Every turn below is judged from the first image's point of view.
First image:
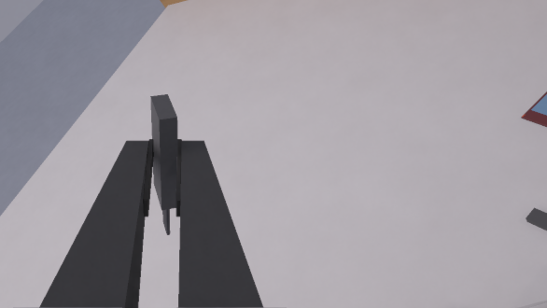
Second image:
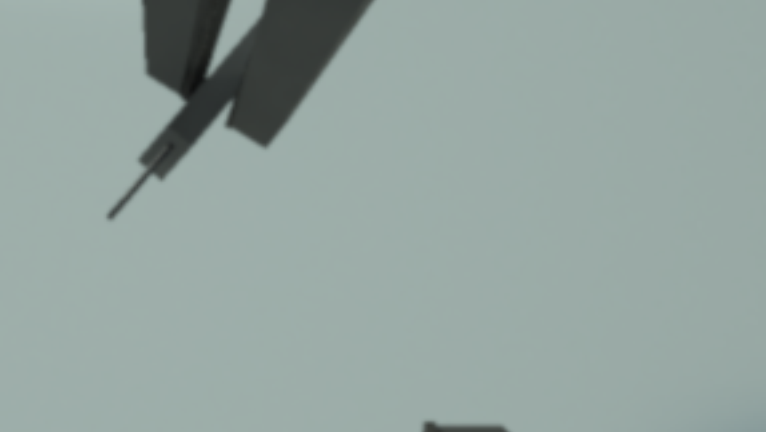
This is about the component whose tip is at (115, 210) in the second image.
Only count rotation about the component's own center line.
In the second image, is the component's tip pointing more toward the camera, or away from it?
Toward

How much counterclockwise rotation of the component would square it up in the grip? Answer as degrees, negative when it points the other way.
-14.0
